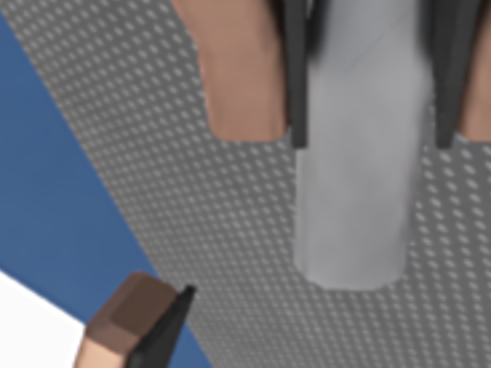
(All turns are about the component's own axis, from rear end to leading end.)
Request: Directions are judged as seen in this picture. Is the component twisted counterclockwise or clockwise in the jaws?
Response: clockwise

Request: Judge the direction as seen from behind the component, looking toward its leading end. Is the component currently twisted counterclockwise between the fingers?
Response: no

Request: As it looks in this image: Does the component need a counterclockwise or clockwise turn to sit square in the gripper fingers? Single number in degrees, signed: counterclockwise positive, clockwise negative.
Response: 3
